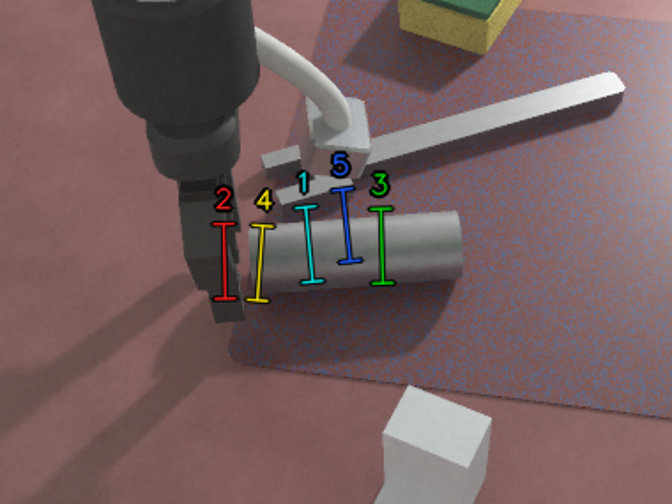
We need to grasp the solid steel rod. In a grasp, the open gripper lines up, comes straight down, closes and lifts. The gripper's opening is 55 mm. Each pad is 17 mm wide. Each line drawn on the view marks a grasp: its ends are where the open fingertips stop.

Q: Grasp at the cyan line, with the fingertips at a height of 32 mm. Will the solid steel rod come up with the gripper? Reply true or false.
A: false
